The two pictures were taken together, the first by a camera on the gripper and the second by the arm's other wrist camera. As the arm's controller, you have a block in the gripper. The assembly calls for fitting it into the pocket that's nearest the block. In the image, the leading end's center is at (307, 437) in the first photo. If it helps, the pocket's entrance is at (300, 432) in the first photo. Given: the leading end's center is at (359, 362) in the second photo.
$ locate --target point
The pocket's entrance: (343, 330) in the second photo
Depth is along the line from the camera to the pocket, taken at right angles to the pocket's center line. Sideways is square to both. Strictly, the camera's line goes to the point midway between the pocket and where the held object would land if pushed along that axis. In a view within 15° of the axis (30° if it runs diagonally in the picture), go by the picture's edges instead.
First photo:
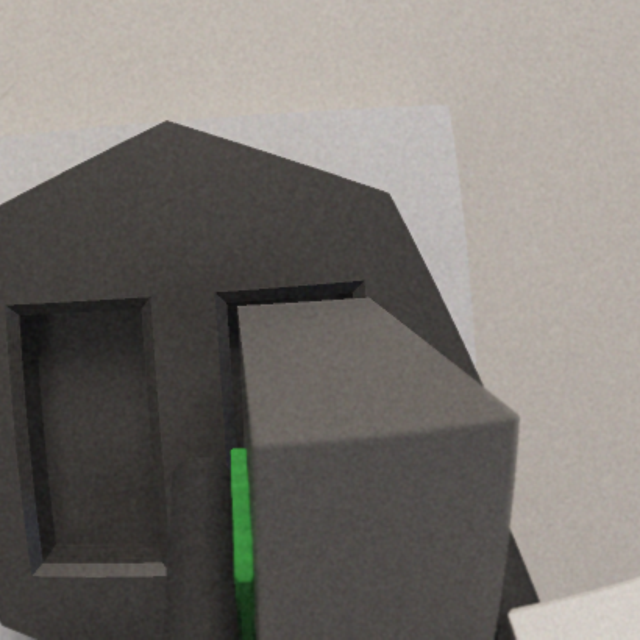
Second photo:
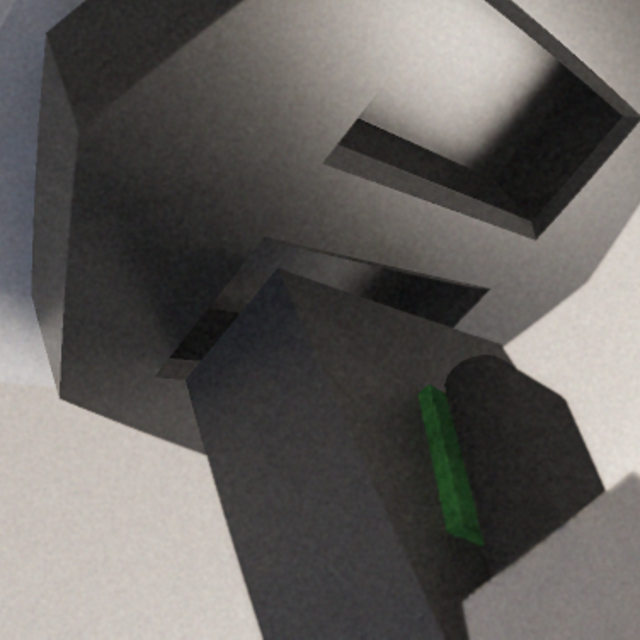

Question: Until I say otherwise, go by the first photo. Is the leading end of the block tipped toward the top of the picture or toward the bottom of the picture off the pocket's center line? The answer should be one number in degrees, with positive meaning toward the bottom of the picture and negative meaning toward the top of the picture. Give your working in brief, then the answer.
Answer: Leading end at (307, 437)
50 mm back along its center line: (364, 610)
If it were straight, that would be at (374, 536)
The difference has a component of 77.1 px toward the bottom of the picture
At about 8.92 px/mm, that's 77.1 / 8.92 = 8.6 mm
Its rear end leans asin(8.6 / 50) = 10° that way, so its leading end points toward the top of the picture
Final answer: -10

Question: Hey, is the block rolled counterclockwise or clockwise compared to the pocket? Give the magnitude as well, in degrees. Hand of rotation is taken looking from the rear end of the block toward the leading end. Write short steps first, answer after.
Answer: Across its leading end, its midline runs from (244, 441) to (370, 431)
Matched to the pocket, that would run from (244, 442) to (370, 430)
So it's rolled about 1° clockwise
Final answer: clockwise, 1°

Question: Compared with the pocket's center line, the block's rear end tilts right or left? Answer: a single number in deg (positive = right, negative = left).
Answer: 0

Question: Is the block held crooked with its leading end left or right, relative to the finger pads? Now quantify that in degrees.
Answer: 0°

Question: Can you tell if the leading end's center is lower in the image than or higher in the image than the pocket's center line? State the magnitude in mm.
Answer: higher, 0.2 mm
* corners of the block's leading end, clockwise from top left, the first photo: (237, 306), (368, 297), (367, 548), (249, 557)
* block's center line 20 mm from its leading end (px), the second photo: (414, 473)
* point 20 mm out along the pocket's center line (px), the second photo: (409, 438)
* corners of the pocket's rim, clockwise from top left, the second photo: (267, 251), (477, 295), (392, 381), (172, 369)
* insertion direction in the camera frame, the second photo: [-0.41, -0.63, 0.66]
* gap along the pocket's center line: 5.8 mm
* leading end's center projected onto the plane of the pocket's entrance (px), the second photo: (341, 333)
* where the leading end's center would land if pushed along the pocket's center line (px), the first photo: (303, 430)

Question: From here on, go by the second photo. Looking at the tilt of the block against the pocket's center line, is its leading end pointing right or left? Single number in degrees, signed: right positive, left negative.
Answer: +4

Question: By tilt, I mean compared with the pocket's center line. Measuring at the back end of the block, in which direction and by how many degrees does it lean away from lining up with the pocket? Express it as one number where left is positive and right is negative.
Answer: +4°
